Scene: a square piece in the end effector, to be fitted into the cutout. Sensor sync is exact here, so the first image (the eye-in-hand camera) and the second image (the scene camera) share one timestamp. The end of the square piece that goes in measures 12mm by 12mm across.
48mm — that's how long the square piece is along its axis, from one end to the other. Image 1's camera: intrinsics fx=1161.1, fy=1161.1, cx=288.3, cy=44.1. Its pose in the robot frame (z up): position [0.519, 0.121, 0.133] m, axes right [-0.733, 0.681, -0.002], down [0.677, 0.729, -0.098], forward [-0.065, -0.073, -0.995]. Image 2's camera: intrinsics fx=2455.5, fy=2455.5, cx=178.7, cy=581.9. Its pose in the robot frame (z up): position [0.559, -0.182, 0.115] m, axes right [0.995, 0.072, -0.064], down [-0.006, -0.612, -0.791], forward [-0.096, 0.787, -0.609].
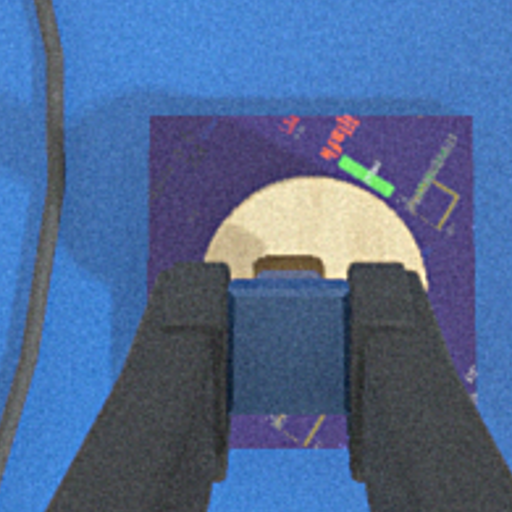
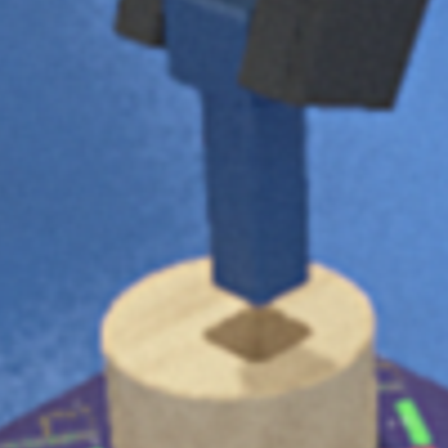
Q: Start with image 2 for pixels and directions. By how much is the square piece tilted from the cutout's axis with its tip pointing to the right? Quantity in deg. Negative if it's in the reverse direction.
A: 0
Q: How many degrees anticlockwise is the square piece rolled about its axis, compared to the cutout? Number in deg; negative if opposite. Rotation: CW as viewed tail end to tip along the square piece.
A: 0
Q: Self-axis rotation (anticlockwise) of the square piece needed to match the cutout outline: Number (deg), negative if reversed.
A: 0
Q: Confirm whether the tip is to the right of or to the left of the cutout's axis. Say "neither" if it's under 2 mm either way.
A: neither
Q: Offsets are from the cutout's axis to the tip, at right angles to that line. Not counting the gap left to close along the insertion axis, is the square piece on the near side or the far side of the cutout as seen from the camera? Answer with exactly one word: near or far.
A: far
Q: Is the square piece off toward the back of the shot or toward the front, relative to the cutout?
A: Toward the back
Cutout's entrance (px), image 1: (288, 292)
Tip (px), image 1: (288, 304)
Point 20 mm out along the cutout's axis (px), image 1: (288, 306)
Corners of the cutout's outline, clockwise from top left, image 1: (251, 255), (325, 255), (326, 330), (251, 330)
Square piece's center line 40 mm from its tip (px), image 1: (288, 342)
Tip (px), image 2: (260, 281)
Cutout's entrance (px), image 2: (258, 332)
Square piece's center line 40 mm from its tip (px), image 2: (250, 34)
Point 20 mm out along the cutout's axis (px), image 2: (252, 217)
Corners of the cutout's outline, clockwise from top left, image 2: (195, 335), (258, 299), (321, 330), (257, 366)
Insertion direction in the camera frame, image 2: [0.06, 0.79, 0.61]
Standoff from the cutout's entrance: 8.6 mm
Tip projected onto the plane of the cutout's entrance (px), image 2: (263, 329)
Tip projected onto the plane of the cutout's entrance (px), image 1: (288, 298)
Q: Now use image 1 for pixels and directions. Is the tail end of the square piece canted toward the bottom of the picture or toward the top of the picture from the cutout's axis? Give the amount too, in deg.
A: Down, 1°
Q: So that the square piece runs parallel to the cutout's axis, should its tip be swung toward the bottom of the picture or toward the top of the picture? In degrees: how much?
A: Down, 1°
